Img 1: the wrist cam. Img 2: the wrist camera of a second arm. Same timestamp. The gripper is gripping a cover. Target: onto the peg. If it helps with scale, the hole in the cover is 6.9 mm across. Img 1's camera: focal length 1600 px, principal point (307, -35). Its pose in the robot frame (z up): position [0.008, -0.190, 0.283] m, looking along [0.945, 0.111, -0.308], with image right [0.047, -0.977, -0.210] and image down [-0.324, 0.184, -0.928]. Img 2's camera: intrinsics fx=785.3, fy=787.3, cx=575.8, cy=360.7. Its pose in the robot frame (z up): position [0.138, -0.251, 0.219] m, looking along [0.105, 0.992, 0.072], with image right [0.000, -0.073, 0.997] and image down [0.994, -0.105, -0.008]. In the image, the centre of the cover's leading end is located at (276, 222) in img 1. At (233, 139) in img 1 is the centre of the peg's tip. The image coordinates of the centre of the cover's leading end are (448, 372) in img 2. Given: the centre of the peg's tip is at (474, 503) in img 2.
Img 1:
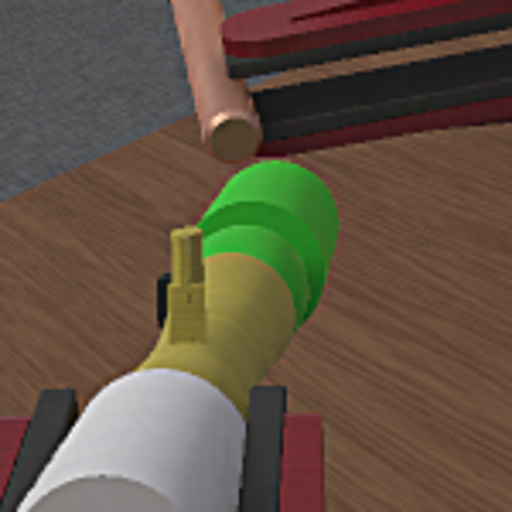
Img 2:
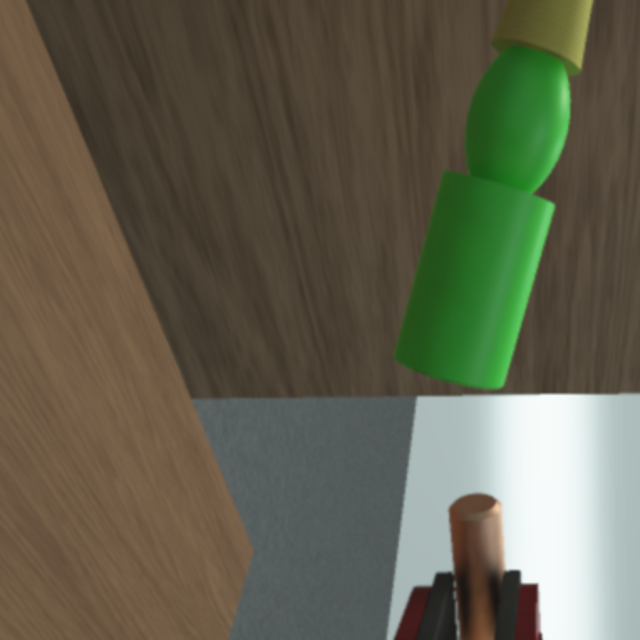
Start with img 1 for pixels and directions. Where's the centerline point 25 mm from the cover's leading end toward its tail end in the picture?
(246, 285)

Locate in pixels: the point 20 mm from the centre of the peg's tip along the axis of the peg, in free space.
(258, 227)

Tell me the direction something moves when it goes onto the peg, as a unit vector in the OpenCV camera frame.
[-0.16, -0.32, 0.93]

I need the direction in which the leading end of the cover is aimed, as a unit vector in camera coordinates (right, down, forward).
[0.08, -0.05, 1.00]

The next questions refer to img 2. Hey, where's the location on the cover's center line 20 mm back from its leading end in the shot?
(497, 194)

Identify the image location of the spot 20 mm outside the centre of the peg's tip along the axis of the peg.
(463, 341)

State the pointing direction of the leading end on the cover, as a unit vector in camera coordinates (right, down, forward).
[-0.28, 0.95, 0.10]

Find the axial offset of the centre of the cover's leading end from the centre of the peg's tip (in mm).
17.1 mm

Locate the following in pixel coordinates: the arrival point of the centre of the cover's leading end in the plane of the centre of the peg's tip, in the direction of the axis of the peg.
(459, 511)

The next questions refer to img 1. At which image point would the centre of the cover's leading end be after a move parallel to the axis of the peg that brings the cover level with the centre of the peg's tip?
(254, 148)

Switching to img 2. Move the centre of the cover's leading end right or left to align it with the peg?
Right

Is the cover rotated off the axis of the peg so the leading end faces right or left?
Left

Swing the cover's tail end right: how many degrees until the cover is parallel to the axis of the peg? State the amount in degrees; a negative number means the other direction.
-20

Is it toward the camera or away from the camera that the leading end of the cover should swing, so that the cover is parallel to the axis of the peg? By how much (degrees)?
Away, 8°

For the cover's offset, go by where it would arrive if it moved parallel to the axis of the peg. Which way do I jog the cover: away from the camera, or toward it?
away

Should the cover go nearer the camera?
No
